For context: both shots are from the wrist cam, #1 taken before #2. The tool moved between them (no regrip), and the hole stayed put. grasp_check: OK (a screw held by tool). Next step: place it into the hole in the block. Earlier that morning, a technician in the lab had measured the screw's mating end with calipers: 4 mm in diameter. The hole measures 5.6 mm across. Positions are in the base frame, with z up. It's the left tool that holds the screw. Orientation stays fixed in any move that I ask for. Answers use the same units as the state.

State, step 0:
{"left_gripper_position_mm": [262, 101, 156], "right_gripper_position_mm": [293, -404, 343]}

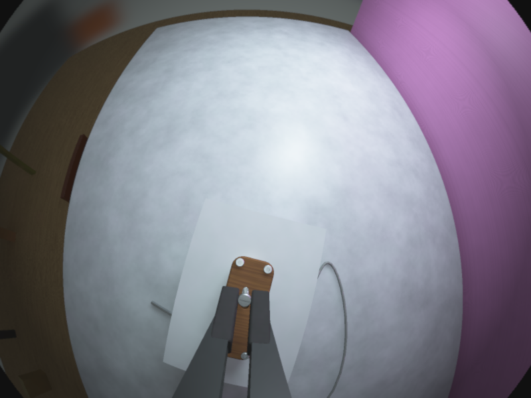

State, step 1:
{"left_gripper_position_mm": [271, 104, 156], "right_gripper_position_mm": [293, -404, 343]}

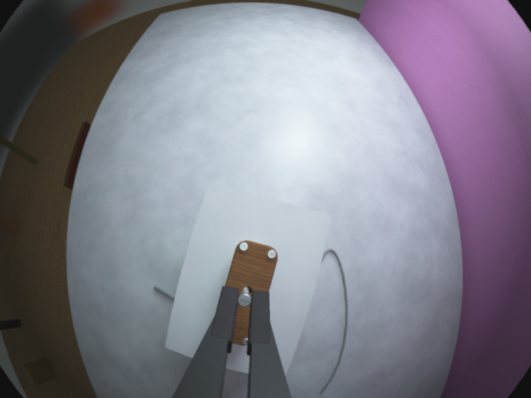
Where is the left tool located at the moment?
[271, 104, 156]
